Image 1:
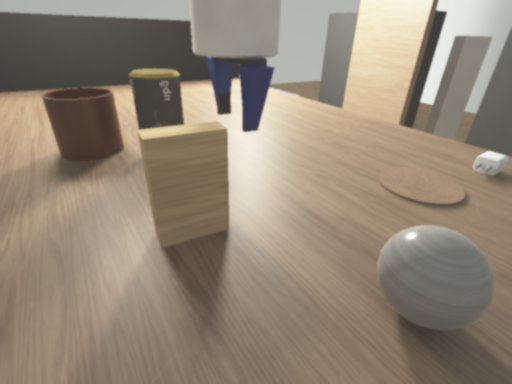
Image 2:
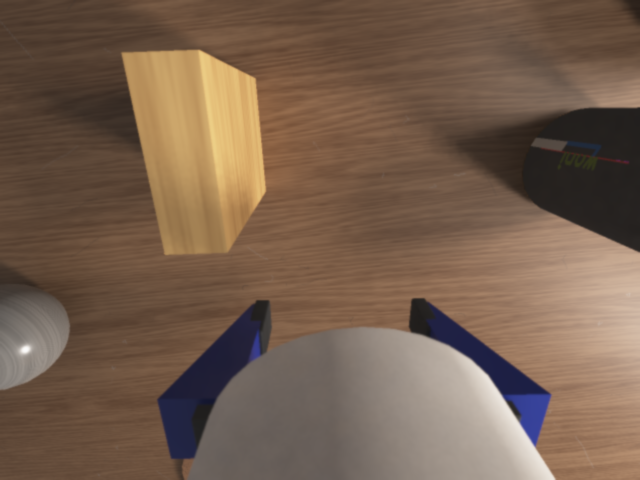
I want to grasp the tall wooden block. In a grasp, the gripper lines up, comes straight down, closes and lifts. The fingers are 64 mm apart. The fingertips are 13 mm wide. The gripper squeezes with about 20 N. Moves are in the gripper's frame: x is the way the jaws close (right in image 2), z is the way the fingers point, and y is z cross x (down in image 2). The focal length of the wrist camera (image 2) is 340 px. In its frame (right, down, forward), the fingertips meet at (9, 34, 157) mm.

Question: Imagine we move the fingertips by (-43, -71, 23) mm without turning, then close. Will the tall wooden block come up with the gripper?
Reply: Yes.

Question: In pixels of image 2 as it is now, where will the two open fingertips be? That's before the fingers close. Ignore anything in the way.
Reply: (173, 152) and (315, 151)

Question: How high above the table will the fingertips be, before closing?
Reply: 64 mm
